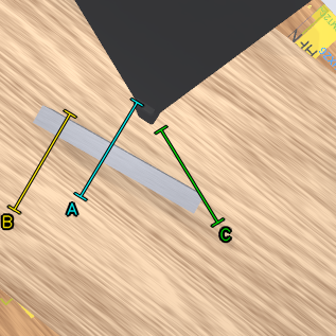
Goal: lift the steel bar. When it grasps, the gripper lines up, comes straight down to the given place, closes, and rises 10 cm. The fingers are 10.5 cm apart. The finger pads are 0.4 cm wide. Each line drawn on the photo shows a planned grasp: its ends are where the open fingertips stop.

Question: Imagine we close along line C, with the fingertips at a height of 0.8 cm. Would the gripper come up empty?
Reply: Yes.
